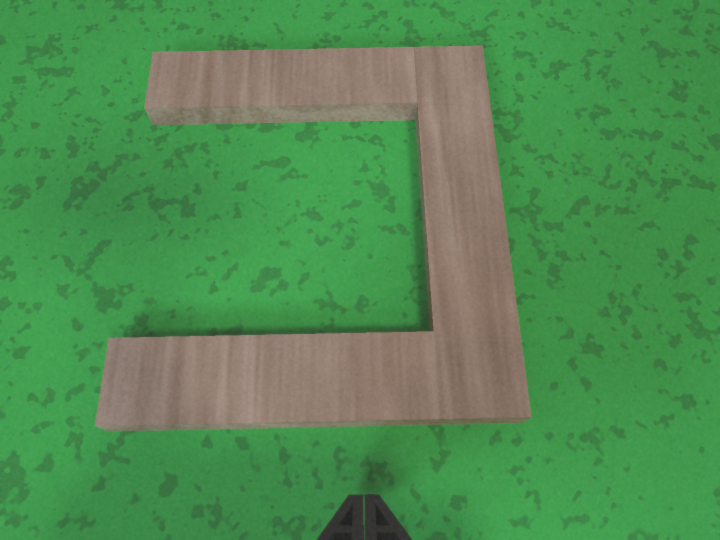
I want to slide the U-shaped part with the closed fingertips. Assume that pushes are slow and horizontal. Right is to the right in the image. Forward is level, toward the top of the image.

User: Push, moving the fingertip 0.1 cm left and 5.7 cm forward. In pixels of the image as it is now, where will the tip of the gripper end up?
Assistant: (361, 320)

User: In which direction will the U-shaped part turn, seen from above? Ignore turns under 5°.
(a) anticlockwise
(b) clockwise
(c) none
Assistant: c
